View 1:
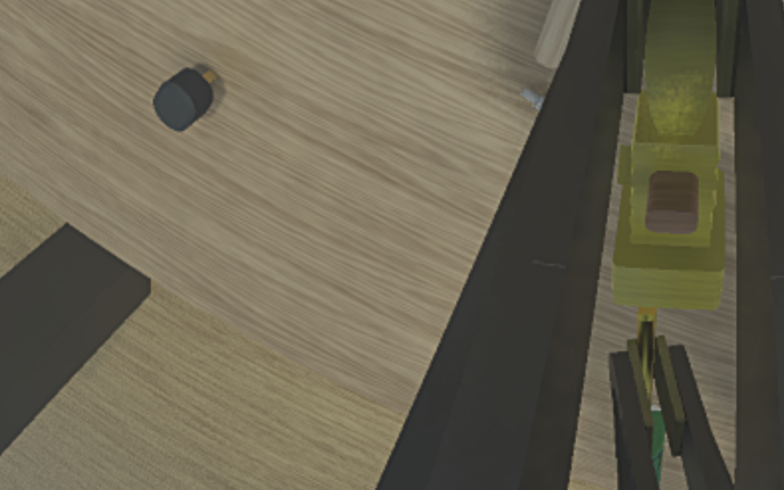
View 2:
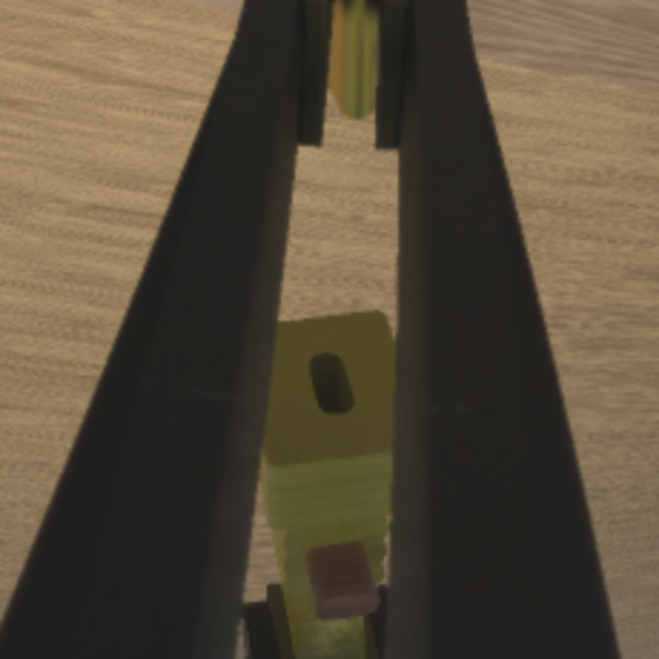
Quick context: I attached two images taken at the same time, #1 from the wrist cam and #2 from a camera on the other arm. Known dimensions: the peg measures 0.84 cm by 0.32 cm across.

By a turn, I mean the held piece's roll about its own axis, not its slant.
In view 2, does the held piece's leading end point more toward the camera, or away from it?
toward

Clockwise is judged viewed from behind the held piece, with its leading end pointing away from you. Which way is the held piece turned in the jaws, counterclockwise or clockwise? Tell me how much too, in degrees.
0°
